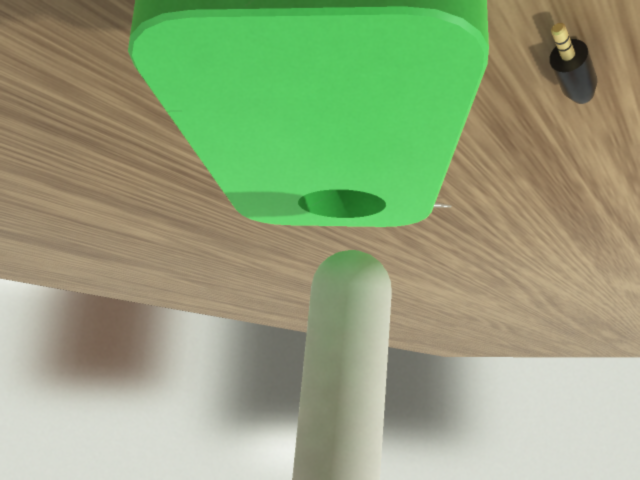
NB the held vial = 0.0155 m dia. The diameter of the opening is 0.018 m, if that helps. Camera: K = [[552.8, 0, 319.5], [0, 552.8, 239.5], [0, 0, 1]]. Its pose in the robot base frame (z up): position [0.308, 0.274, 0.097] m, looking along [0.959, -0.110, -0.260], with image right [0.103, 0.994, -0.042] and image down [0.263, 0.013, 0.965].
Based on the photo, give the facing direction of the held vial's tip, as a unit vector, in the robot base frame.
[-0.01, 0.05, -1.00]
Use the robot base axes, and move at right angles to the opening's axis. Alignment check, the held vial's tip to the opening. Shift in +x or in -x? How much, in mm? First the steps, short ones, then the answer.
Move right ≈ -2.7 mm, along [0.06, 1.00, 0.00]
Move away from the camera ≈ 1.7 mm, along [1.00, -0.06, 0.00]
x: -2.7 × 0.06 + 1.7 × 1.0 = 1.5 mm
Answer: +x, 1.5 mm
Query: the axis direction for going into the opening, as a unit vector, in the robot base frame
[0.00, 0.00, -1.00]
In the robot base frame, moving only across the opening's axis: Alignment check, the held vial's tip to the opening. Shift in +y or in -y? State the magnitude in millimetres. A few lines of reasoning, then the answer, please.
Move right ≈ -2.7 mm, along [0.06, 1.00, 0.00]
Move away from the camera ≈ 1.7 mm, along [1.00, -0.06, 0.00]
y: -2.7 × 1.0 + 1.7 × -0.06 = -2.8 mm
Answer: -y, 2.8 mm
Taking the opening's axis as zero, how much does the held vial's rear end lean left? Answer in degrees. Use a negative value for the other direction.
+3
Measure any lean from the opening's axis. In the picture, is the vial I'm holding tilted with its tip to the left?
No
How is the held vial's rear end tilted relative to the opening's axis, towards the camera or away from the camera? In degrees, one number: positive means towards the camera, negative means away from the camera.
-1
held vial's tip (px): [354, 251]
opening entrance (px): [341, 204]
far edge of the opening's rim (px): [342, 217]
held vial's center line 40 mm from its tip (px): [336, 469]
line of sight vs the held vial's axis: 77 degrees
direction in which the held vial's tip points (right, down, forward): [0.09, -0.96, 0.25]
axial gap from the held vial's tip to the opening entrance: 10.2 mm
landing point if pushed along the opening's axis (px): [355, 202]
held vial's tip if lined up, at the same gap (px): [340, 253]
